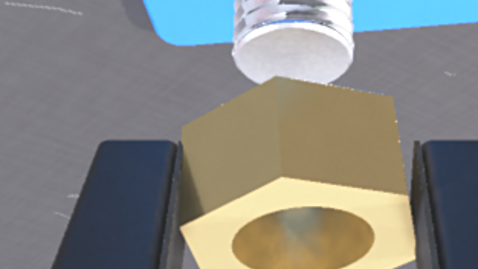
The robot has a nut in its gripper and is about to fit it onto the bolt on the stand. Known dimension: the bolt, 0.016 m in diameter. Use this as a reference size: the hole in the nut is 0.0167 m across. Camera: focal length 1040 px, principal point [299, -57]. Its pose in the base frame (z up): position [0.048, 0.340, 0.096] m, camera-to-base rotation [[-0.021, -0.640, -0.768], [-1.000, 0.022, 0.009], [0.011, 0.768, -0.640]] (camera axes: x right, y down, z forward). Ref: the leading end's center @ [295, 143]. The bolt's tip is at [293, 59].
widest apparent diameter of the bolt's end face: 112 px
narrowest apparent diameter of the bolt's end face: 62 px
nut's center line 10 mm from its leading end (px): [301, 215]
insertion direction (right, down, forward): [-0.01, -0.77, 0.64]
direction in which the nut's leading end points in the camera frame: [-0.07, -0.72, 0.69]
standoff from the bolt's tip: 10 mm
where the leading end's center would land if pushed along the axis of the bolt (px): [295, 73]
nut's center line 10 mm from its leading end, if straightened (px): [296, 218]

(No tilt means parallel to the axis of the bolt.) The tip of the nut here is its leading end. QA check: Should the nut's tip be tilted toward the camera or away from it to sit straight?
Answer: The tip should be tilted 4° toward the camera.

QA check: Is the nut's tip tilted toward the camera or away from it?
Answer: The tip is tilted 4° away from the camera.

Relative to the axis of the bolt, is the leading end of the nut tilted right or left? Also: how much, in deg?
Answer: 3° left

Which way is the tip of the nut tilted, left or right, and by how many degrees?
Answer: Left, 3 degrees

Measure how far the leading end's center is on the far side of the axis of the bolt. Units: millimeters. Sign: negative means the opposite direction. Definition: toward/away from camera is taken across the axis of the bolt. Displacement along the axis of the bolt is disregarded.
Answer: 3

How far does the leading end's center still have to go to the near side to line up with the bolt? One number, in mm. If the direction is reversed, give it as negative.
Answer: 3

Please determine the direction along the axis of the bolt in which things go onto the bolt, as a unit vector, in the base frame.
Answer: [0.00, 0.00, -1.00]

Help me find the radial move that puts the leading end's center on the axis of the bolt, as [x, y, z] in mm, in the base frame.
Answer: [3.3, 0.1, 0.0]
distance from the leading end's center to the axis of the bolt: 3 mm
